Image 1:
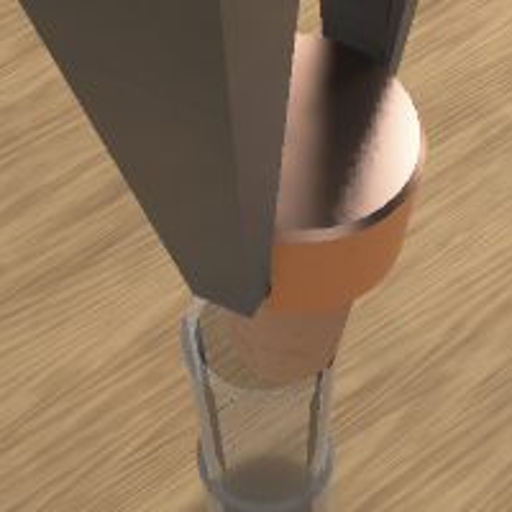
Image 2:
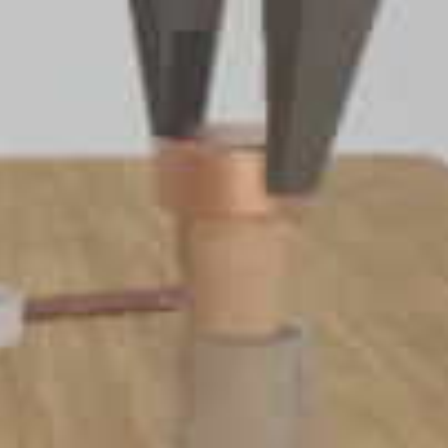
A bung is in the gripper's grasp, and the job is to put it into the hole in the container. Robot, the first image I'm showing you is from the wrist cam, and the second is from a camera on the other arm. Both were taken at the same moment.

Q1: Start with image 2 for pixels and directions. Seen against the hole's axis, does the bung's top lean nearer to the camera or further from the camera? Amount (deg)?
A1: 1° nearer
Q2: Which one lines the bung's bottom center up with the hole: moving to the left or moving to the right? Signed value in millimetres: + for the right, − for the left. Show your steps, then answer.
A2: Bottom at (230, 323), hole at (245, 328)
Gap along the axis ≈ 2.0 mm
Pushed straight in, it lands at (230, 331)
Its miss has a component of 15.1 px to the left
Scale that way ≈ 4.54 px/mm
Offset = 15.1 / 4.54 = 3.3 mm
So: +3.3
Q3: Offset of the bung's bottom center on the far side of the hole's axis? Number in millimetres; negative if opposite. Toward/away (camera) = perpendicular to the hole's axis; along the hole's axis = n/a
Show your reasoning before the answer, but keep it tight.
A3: Image 2: bottom at (230, 323), hole at (245, 328)
Image 1: bottom at (285, 332), hole at (260, 333)
Let g be the gap along the axis, d the offset away from image 2's camera, and s the offset to the right in image 2
s ≈ -3.3 mm
In image 2 it looks 0.9 mm out along the axis: 0.96 g + 0.27 d = 0.9
In image 1 it looks 4.7 mm across the axis (right is positive): -0.92 d - 0.4 s = 4.7
Solving: g = 2.0 mm, d = -3.7 mm
So: -3.7
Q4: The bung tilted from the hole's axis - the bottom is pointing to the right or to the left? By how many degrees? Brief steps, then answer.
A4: Bottom at (230, 323)
30 mm back along its center line: (232, 197)
If it were straight, that would be at (236, 197)
The difference has a component of 4.1 px to the left
At about 4.64 px/mm, that's 4.1 / 4.64 = 0.9 mm
Its top leans asin(0.9 / 30) = 2° that way, so its bottom points to the right
So: 2° right
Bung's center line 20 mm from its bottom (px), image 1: (289, 258)
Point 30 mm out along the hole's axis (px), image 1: (255, 212)
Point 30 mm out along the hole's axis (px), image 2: (252, 203)
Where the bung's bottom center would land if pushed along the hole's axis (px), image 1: (285, 339)
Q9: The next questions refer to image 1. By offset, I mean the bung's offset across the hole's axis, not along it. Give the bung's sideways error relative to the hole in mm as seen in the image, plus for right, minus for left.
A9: +4.7 mm
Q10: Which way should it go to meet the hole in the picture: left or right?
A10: Left
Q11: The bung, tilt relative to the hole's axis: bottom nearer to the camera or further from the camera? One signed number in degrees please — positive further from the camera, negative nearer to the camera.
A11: +1
